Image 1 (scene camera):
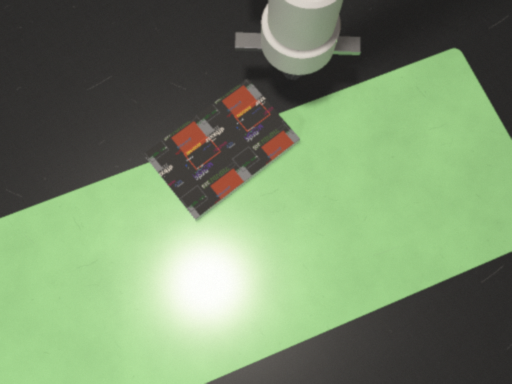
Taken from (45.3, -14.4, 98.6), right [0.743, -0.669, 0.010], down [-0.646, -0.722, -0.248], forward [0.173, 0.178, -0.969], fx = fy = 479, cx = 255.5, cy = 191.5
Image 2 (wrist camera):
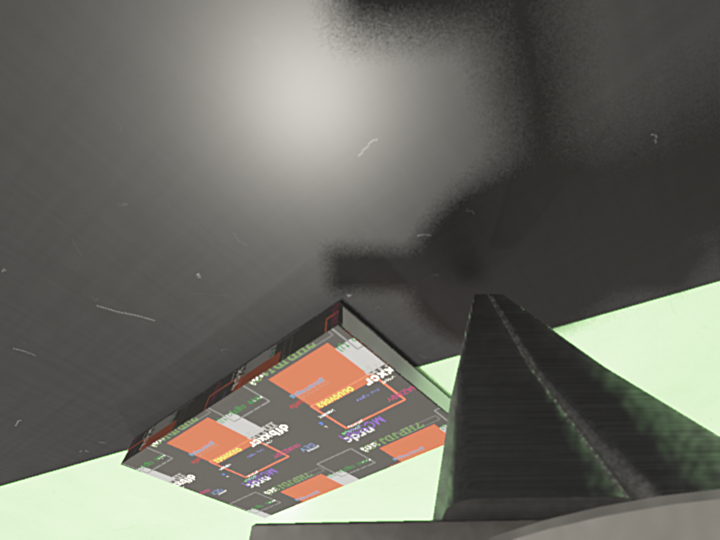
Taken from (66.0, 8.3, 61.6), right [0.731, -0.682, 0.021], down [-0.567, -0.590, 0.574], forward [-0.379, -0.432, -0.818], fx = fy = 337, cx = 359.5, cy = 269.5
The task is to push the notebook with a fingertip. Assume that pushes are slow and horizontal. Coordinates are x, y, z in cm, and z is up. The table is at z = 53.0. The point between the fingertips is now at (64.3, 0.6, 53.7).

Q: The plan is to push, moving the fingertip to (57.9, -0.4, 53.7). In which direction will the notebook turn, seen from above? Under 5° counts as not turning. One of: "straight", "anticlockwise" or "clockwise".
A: straight

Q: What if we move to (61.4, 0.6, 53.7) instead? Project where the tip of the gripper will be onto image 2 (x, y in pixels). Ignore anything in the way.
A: (412, 346)
